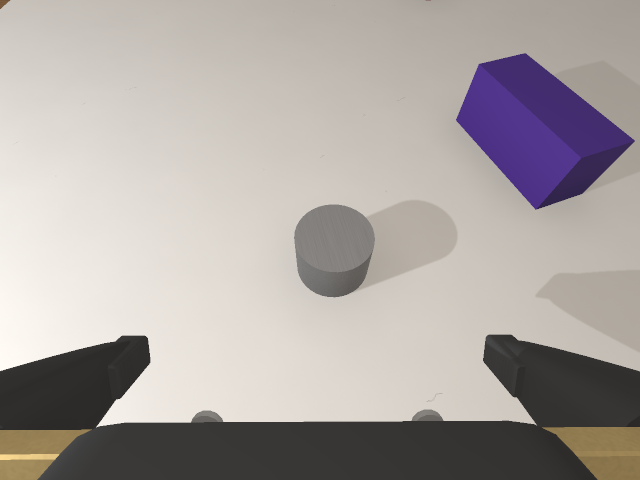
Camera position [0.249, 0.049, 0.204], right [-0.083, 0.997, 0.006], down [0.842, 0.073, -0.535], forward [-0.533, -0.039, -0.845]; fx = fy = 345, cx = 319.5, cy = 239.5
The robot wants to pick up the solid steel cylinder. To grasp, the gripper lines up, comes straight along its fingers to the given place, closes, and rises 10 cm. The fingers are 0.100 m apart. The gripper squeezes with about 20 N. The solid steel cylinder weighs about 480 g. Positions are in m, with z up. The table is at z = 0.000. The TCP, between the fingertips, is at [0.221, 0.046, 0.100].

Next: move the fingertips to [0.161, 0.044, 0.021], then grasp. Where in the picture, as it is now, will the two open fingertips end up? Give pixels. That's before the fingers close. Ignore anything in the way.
[236, 281] and [406, 280]

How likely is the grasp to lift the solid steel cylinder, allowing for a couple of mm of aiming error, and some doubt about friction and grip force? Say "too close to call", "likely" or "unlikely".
unlikely

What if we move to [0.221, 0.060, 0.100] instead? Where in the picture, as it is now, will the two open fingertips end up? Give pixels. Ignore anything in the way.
[194, 353] and [529, 352]

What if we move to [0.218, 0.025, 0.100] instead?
[84, 332] and [409, 331]

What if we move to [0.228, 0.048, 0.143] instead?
[44, 323] and [594, 322]

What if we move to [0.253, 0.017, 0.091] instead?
[17, 468] and [383, 466]
